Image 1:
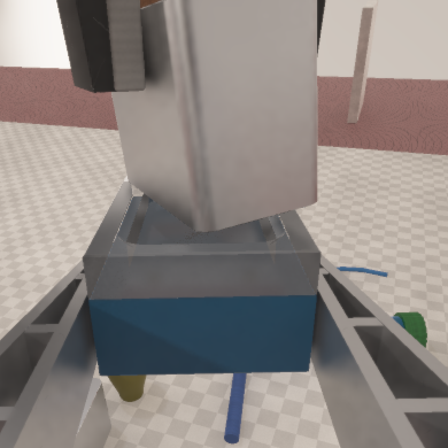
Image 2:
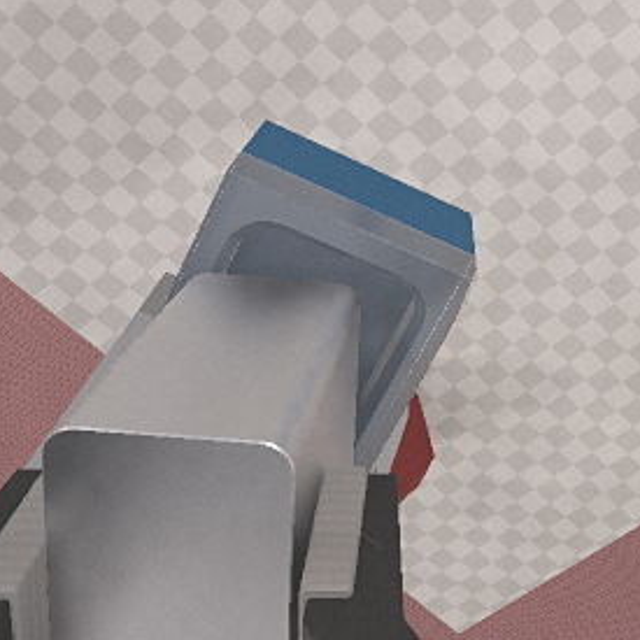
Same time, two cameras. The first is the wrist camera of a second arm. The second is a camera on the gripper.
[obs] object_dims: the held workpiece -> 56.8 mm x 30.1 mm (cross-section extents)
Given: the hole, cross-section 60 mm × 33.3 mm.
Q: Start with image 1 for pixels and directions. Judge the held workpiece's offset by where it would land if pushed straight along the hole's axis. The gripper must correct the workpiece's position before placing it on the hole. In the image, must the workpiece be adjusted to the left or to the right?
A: To the left
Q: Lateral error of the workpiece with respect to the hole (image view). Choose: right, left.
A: Right
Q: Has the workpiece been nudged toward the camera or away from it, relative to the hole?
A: Toward it
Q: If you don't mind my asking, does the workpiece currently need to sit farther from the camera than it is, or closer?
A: farther
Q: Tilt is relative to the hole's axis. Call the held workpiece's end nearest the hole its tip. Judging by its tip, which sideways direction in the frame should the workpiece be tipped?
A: Left
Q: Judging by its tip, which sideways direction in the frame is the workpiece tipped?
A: Right
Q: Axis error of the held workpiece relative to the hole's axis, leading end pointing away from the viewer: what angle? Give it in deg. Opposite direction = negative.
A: 0
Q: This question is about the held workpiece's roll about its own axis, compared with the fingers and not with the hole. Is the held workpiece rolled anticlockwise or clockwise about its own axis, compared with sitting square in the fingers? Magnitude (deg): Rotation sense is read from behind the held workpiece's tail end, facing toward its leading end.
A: 0 deg
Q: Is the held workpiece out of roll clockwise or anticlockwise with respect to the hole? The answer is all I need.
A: Anticlockwise
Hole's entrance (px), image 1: [200, 197]
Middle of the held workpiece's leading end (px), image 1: [209, 189]
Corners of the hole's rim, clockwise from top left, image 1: [148, 171], [251, 169], [280, 238], [122, 241]
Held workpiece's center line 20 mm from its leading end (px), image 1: [200, 108]
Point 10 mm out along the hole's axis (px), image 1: [199, 160]
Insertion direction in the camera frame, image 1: [0.02, 0.89, 0.45]
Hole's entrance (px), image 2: [267, 398]
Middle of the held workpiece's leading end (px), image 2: [270, 425]
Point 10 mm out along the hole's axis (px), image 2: [254, 436]
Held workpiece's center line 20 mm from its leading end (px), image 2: [229, 509]
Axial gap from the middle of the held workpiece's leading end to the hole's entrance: 3.0 mm
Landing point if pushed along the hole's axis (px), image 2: [273, 414]
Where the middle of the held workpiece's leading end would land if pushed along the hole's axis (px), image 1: [209, 200]
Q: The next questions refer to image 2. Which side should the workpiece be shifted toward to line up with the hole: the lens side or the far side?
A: the lens side
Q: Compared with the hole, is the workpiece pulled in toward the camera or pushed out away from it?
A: Pushed out
